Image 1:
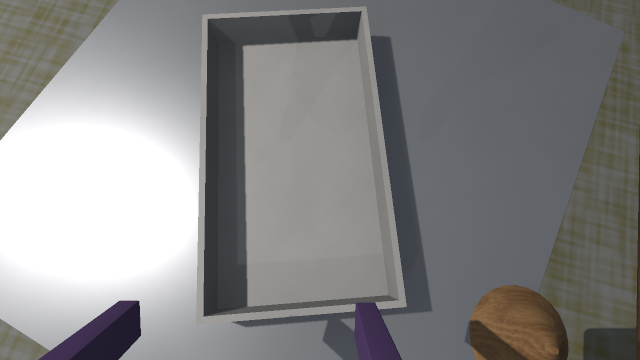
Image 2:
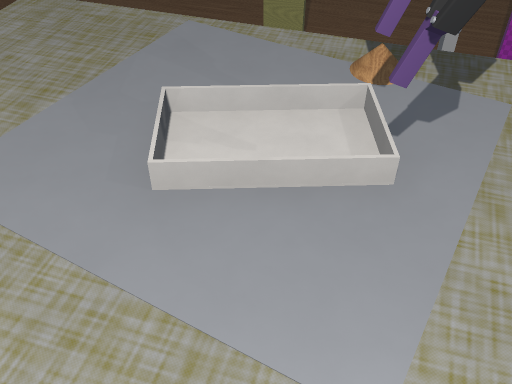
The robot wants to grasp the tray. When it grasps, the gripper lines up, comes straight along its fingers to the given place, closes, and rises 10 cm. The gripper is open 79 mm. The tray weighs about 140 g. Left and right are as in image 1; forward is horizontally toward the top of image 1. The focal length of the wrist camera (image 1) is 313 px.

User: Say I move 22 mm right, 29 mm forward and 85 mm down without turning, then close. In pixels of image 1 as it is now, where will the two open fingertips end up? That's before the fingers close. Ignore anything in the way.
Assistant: (250, 246) and (370, 247)

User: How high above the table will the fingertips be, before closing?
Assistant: 16 mm

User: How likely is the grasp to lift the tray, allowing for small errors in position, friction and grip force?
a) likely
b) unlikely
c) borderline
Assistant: b
